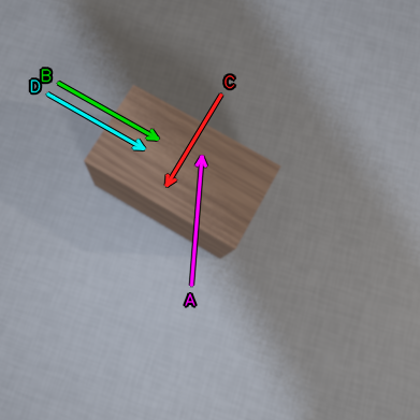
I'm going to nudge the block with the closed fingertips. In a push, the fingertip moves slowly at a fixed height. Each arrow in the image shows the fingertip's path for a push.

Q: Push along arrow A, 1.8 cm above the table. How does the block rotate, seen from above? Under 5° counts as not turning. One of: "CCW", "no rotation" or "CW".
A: CCW
